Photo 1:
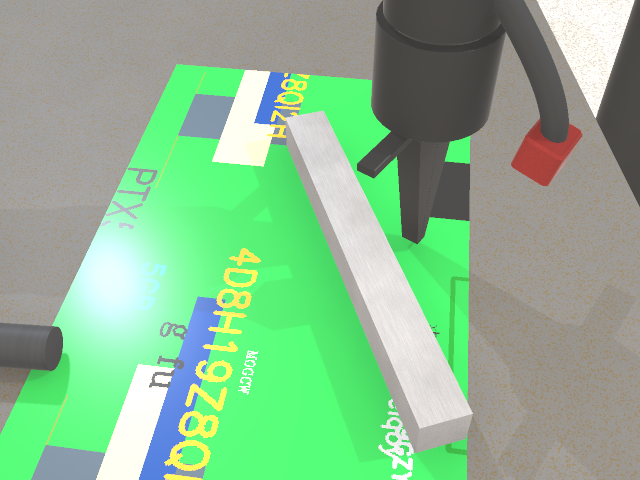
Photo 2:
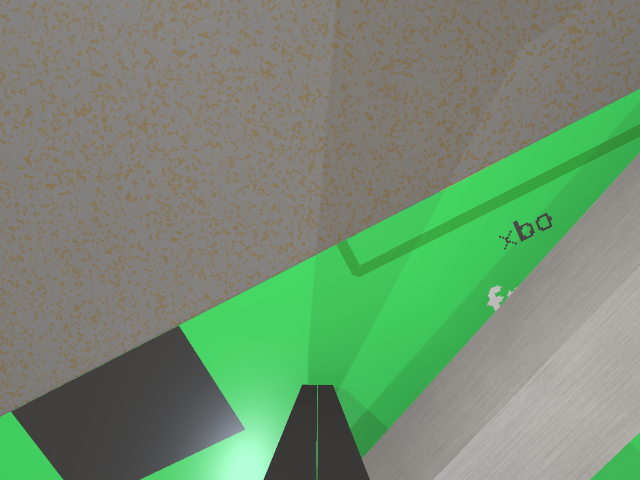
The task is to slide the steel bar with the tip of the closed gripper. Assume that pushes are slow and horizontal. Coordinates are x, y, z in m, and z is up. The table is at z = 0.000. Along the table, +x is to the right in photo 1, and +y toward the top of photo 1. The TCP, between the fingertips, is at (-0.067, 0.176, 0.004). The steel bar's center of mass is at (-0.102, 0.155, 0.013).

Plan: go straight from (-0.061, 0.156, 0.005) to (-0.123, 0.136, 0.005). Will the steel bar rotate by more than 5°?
Yes
